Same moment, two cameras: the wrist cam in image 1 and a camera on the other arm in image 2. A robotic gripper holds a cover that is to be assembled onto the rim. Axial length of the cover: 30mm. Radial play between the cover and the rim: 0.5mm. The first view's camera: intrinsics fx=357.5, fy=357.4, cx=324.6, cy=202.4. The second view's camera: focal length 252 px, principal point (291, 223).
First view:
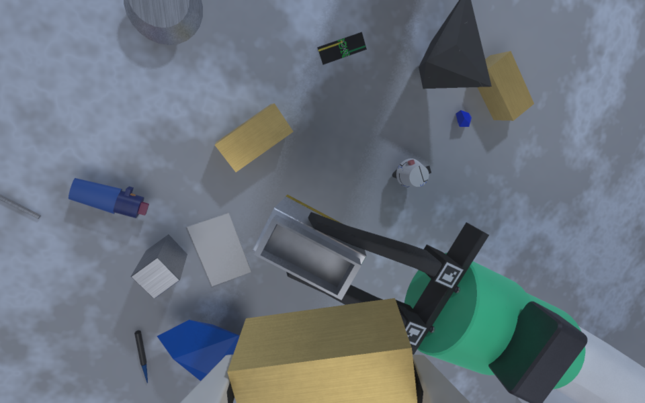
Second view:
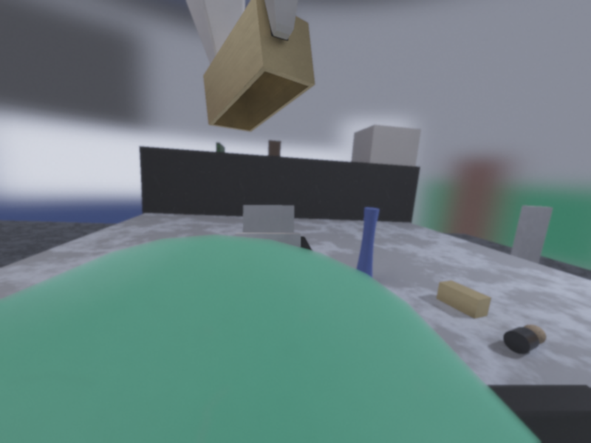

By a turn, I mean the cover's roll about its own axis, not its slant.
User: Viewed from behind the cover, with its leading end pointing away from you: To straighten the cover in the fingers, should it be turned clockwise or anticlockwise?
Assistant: Clockwise

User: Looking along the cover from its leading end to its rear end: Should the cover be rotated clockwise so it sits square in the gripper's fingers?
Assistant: No

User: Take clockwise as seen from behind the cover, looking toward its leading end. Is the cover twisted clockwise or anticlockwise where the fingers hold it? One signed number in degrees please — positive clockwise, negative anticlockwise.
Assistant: -9

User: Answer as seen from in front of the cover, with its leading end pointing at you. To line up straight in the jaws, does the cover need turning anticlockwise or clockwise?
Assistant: Anticlockwise
